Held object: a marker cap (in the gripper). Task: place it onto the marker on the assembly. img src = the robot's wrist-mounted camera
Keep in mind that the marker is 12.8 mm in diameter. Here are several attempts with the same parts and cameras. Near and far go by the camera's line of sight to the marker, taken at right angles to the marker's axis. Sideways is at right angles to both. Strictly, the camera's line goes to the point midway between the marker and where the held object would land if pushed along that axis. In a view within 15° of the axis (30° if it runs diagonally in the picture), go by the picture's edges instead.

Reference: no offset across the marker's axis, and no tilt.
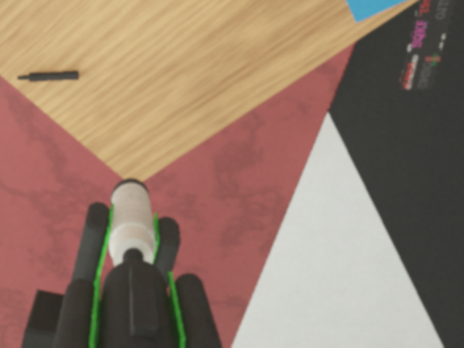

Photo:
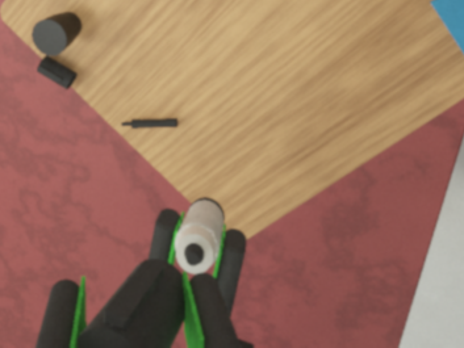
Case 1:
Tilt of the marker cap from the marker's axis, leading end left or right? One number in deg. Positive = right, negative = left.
5.9
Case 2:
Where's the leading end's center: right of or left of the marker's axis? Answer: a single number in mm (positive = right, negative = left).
-5.1
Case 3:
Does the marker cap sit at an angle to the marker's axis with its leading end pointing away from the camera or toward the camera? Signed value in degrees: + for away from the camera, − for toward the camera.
-9.7
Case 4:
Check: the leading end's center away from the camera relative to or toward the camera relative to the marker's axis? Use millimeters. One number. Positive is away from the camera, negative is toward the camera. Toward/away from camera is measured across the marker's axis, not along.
3.1
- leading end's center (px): x=159, y=291
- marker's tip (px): x=192, y=259
